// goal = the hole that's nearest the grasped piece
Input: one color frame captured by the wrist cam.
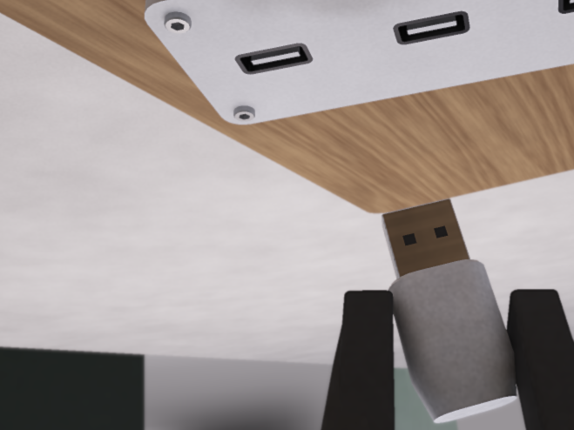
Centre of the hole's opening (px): x=431, y=28
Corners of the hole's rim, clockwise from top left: x=397, y=26, x=462, y=13, x=465, y=30, x=402, y=42
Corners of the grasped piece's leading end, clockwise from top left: x=381, y=213, x=450, y=197, x=448, y=208, x=381, y=224
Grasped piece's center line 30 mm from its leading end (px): x=468, y=387
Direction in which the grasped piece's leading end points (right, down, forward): [-0.26, -0.83, 0.49]
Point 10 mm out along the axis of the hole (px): x=438, y=70
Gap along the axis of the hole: 37 mm
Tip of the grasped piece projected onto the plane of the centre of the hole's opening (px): x=393, y=35
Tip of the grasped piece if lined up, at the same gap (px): x=459, y=203
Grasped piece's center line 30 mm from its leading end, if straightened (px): x=438, y=394

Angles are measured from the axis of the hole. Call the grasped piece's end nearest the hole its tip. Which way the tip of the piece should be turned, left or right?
It should be turned to the right.

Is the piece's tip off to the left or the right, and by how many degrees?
The left, 9°

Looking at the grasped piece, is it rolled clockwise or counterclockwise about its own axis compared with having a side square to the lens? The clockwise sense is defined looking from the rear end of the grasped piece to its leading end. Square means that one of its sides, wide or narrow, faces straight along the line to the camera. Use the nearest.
Clockwise

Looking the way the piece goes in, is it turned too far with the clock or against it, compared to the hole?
With it

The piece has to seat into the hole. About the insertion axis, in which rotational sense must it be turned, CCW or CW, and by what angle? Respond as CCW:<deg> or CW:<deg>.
CCW:11

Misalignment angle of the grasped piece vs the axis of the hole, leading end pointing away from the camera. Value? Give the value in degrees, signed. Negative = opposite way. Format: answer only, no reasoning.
+1
